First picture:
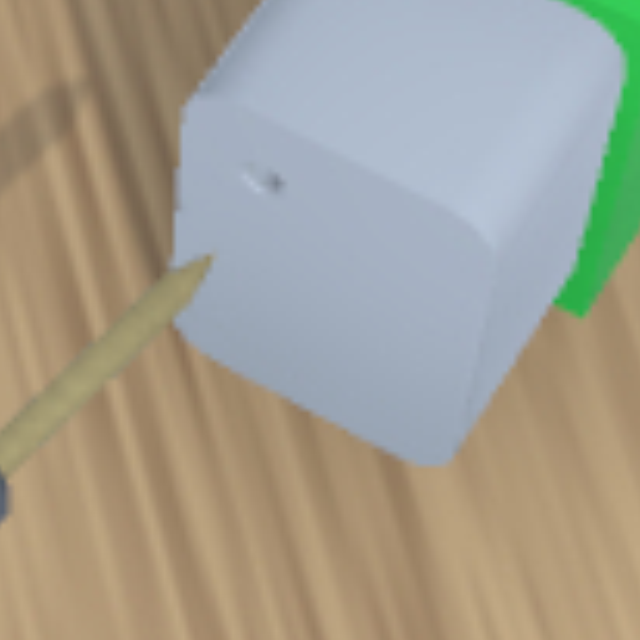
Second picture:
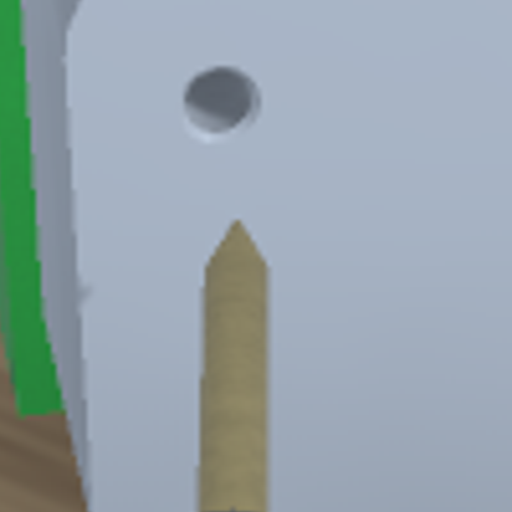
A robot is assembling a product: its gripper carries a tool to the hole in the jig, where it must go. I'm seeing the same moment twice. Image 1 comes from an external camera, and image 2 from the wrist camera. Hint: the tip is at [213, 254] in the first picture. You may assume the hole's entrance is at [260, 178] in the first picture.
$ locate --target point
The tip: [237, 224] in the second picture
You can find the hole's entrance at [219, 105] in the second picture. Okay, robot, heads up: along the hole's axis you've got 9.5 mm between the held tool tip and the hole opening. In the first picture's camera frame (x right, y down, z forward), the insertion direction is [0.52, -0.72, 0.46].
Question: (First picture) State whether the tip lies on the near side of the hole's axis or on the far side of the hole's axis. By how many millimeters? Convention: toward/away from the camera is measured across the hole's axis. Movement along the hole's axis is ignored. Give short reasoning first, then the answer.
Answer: The first picture: tip at [213, 254], hole at [260, 178]
The second picture: tip at [237, 224], hole at [219, 105]
Let g be the gap along the axis, d the offset away from the first picture's camera, and s the offset to the right in the first picture
s ≈ 0.7 mm
In the first picture it looks 10.0 mm out along the axis: 0.86 g + 0.52 d = 10.0
In the second picture it looks -1.3 mm across the axis (right is positive): -0.53 d + 0.85 s = -1.3
Solving: g = 9.5 mm, d = 3.6 mm
Final answer: 3.6 mm to the far side

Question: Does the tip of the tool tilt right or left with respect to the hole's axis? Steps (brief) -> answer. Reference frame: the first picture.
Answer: Tip at [213, 254]
30 mm back along its center line: [33, 425]
If it were straight, that would be at [72, 451]
The difference has a component of 46.8 px left
At about 9.25 px/mm, that's 46.8 / 9.25 = 5.1 mm
Its tail end leans asin(5.1 / 30) = 10° that way, so its tip points right
Final answer: Right
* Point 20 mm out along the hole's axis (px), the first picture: [169, 305]
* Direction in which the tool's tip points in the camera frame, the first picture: [0.66, -0.63, 0.41]
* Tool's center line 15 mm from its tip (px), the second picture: [235, 347]
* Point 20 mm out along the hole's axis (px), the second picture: [269, 258]
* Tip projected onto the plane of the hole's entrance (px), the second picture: [214, 153]
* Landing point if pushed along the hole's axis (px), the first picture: [255, 195]

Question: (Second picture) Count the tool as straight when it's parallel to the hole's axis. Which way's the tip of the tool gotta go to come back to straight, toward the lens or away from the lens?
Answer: Toward
